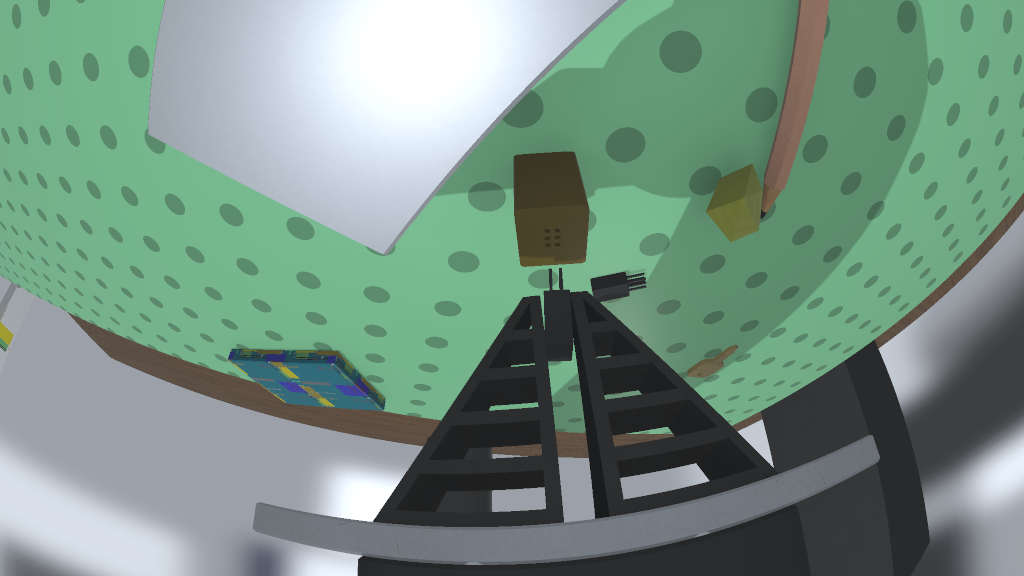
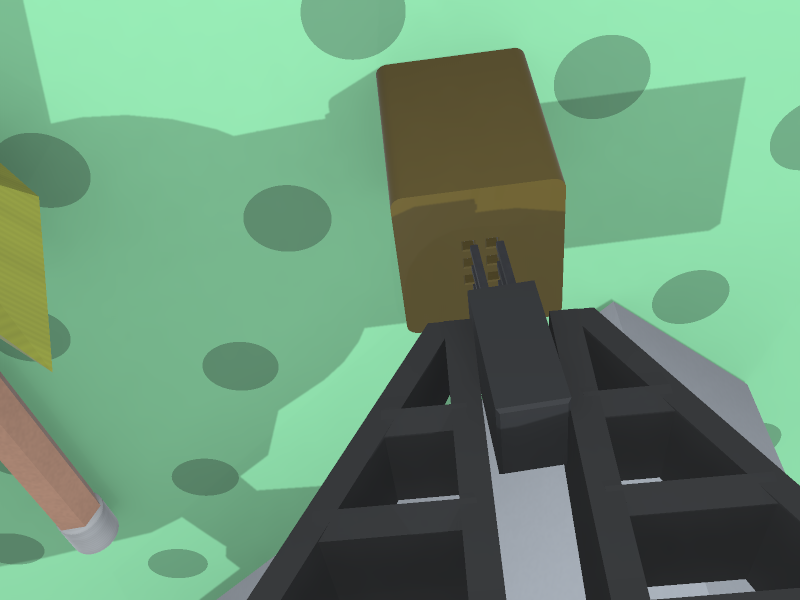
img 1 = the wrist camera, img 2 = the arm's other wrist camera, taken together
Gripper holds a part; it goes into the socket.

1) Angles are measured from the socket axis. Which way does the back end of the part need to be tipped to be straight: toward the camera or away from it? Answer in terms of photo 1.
The back end needs to be tipped toward the camera.

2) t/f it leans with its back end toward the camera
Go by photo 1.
false

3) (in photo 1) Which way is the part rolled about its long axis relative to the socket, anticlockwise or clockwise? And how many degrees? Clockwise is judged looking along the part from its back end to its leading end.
0°

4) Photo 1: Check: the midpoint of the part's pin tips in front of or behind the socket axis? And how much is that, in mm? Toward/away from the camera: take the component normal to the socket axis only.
Behind, 6 mm

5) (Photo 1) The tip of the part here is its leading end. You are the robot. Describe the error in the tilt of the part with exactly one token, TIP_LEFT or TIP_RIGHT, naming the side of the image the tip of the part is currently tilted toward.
TIP_RIGHT
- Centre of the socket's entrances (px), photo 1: (552, 238)
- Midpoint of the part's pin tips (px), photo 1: (555, 275)
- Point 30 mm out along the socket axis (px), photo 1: (563, 341)
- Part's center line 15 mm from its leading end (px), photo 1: (557, 327)
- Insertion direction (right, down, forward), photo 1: [0.00, -0.79, 0.62]
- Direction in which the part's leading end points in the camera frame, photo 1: [0.03, -0.82, 0.58]
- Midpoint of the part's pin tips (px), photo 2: (488, 265)
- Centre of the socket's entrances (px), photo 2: (481, 261)
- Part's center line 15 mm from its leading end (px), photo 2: (518, 377)
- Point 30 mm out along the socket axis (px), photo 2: (528, 500)
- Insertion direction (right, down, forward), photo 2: [-0.08, -0.72, 0.69]
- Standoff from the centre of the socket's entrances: 7 mm
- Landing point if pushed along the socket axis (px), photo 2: (478, 218)
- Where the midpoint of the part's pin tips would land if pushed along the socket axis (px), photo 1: (553, 255)

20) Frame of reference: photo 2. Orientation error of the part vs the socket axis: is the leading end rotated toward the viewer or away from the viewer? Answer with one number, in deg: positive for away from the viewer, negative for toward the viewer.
2

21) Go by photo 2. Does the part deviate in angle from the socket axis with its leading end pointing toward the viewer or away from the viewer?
Away
